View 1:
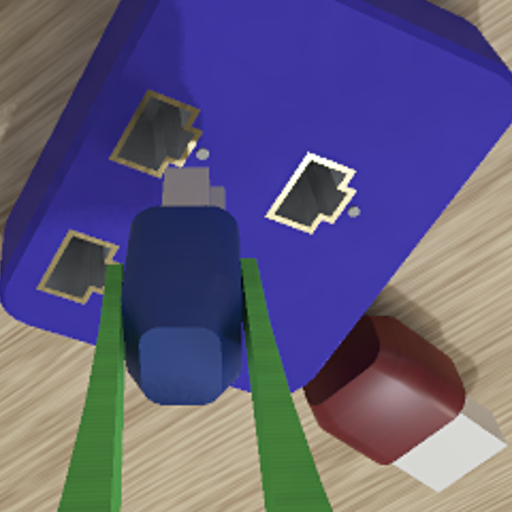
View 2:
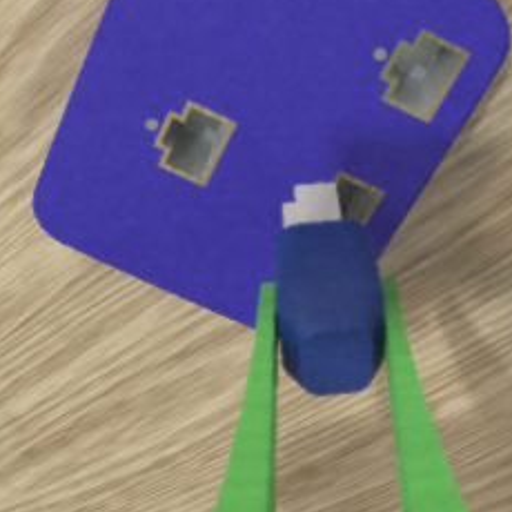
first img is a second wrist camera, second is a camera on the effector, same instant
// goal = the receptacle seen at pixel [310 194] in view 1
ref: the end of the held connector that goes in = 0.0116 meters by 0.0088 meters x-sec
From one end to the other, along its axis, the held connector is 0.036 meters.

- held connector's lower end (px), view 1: (188,199)
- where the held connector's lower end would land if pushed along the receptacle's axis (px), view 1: (182,163)
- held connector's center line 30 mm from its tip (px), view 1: (182,334)
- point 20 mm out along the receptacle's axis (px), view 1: (337,275)
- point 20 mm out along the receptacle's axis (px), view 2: (175,202)
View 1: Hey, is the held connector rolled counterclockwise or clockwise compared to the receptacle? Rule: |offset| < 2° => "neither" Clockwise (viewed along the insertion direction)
counterclockwise
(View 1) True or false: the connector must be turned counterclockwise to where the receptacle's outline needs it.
False
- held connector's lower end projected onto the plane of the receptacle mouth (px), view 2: (318,184)
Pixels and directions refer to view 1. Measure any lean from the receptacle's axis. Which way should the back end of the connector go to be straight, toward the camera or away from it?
Away from the camera, by 5°.
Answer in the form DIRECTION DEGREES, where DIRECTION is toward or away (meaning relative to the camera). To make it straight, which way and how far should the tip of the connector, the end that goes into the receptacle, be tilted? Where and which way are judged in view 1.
toward 5
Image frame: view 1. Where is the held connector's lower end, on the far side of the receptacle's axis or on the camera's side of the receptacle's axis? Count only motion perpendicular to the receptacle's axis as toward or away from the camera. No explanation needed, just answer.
camera's side
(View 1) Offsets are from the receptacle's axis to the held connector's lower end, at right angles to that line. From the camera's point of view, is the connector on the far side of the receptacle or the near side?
The near side
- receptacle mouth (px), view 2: (196,144)
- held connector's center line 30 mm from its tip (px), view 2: (332,335)
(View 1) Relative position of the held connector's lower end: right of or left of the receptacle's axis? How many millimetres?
left, 19 mm
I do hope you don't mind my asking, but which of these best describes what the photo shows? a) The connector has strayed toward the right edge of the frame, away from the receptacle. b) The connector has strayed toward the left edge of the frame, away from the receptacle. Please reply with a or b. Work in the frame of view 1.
b
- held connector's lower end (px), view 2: (316,212)
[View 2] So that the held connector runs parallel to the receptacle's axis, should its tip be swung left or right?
right
